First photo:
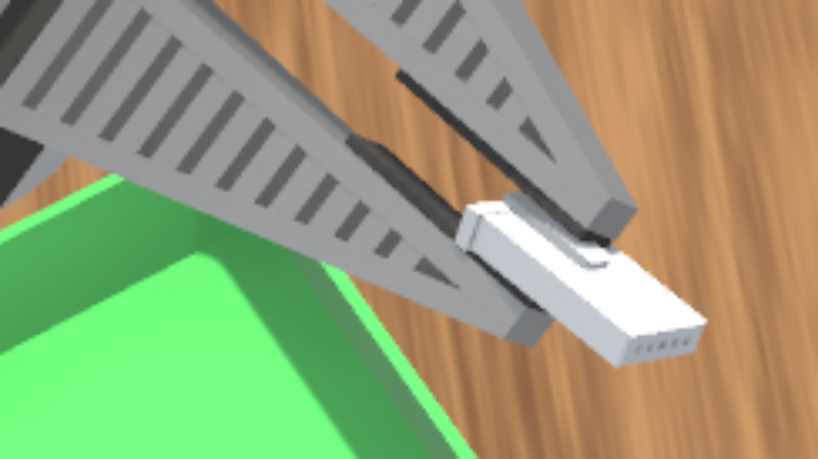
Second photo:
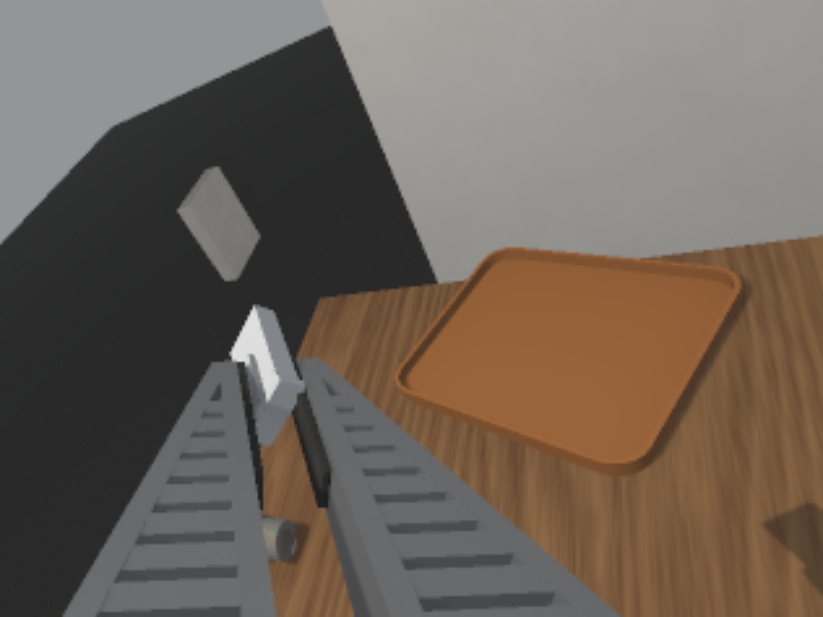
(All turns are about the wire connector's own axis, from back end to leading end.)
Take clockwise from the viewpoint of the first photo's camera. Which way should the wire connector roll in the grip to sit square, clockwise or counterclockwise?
Clockwise
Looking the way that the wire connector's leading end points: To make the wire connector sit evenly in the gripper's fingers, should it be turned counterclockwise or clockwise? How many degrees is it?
23 deg counterclockwise
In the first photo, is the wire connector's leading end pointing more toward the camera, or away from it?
Toward
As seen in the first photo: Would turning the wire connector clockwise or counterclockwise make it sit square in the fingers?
Clockwise
